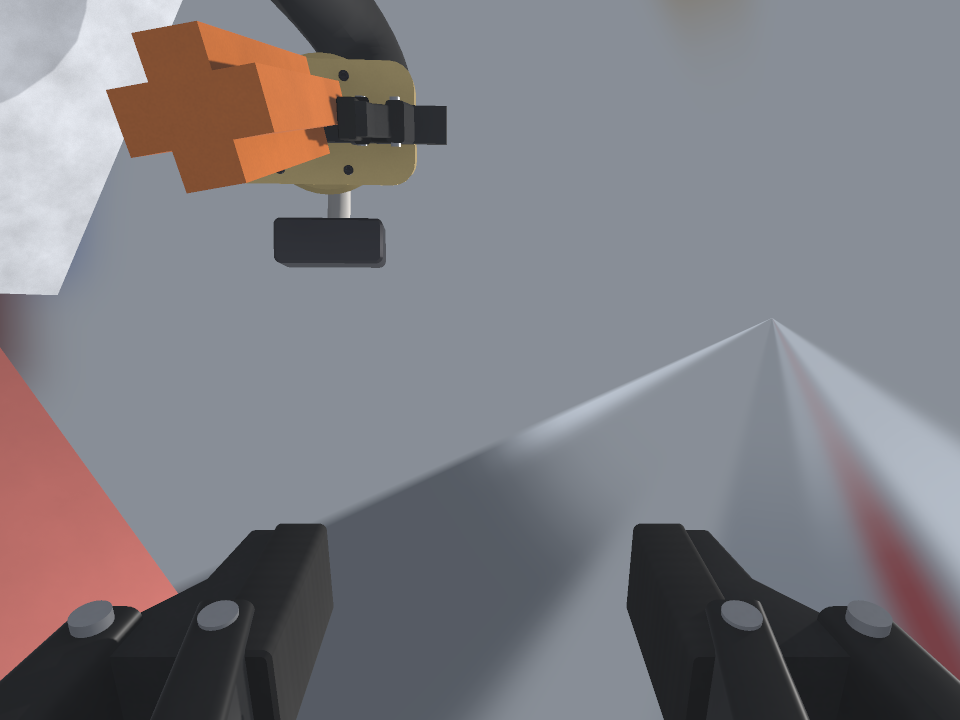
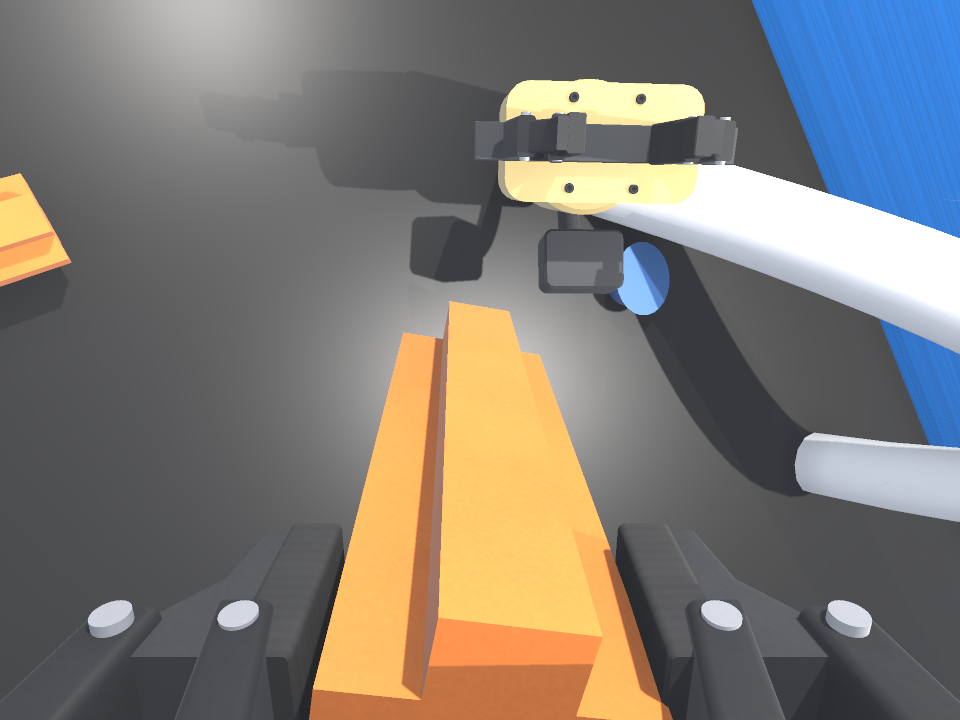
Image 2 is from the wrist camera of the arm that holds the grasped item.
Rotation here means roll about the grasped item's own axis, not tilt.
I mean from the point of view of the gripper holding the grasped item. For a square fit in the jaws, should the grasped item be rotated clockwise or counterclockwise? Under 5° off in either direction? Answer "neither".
Counterclockwise
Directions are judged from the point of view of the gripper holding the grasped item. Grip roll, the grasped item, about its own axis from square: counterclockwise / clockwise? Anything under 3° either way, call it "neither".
Clockwise
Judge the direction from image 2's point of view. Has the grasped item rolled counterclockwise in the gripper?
No
